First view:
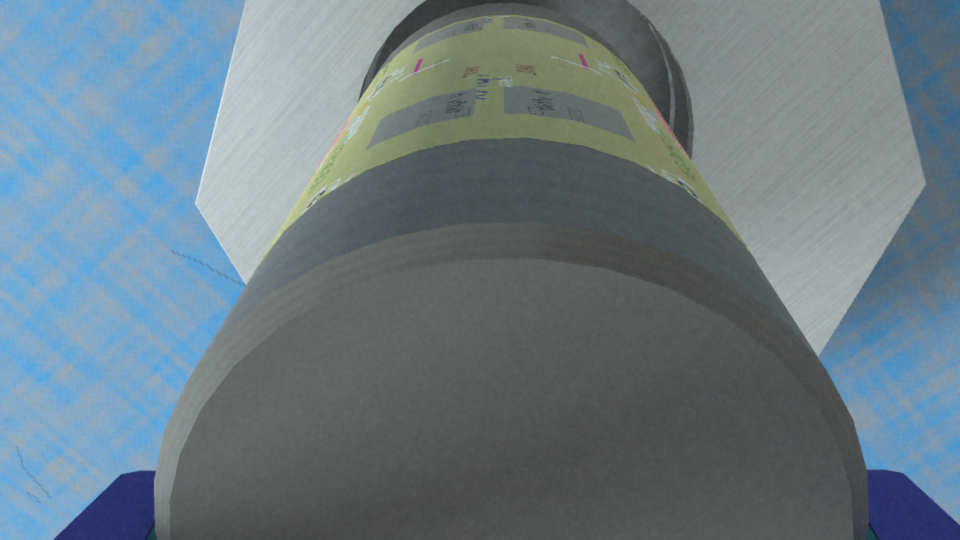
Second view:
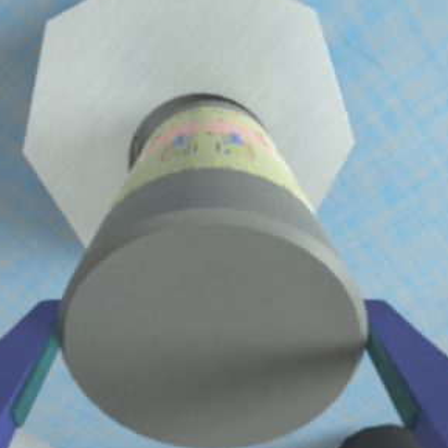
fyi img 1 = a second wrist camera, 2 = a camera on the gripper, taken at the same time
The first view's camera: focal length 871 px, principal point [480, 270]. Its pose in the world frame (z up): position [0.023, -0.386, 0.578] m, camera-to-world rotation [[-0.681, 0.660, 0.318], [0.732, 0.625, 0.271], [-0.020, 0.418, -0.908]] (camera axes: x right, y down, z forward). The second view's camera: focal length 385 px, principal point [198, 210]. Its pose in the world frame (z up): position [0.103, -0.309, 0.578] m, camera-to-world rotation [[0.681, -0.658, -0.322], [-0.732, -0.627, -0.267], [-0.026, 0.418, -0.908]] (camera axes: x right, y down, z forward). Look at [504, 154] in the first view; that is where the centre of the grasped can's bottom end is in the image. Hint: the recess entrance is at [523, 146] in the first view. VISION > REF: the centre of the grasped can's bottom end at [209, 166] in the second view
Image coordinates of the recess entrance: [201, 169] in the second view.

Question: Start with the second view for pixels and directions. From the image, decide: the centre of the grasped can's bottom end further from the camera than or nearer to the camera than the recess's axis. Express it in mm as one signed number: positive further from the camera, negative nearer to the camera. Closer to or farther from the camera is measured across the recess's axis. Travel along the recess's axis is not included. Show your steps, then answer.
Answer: The second view: leading end at [209, 166], recess at [201, 169]
The first view: leading end at [504, 154], recess at [523, 146]
Let g be the gap along the axis, d the offset away from the second view's camera, and s the offset to the right in the second view
s ≈ 3.9 mm
In the second view it looks -1.6 mm out along the axis: 0.32 g + 0.95 d - 0.03 s = -1.6
In the first view it looks 1.2 mm out along the axis: 0.29 g - 0.95 d - 0.12 s = 1.2
Solving: g = 0.3 mm, d = -1.7 mm
Final answer: -1.7
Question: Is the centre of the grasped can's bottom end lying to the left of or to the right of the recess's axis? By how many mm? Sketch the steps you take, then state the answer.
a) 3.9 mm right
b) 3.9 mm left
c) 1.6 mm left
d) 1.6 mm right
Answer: Leading end at [209, 166], recess at [201, 169]
Gap along the axis ≈ 0.2 mm
Pushed straight in, it lands at [209, 166]
Its miss has a component of 8.1 px to the right
Scale that way ≈ 2.1 px/mm
Offset = 8.1 / 2.1 = 3.9 mm
Final answer: a
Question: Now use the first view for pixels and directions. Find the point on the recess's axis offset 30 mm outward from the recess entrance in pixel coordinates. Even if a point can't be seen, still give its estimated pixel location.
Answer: [527, 195]
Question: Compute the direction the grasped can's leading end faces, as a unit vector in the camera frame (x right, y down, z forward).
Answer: [0.02, -0.42, 0.91]
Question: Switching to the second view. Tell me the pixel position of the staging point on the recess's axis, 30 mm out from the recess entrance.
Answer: [199, 192]
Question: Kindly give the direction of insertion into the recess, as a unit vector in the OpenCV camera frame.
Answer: [0.03, -0.42, 0.91]
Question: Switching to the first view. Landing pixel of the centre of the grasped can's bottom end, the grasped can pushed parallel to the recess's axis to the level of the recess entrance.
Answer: [504, 153]
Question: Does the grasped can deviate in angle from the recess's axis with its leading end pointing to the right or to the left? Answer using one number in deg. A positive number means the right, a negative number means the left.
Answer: 0
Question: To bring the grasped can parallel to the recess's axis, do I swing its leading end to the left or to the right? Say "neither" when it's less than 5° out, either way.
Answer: neither
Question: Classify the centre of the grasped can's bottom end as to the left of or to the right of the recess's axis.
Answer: left
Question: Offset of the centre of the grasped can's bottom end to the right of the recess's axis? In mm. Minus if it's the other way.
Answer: -4.0
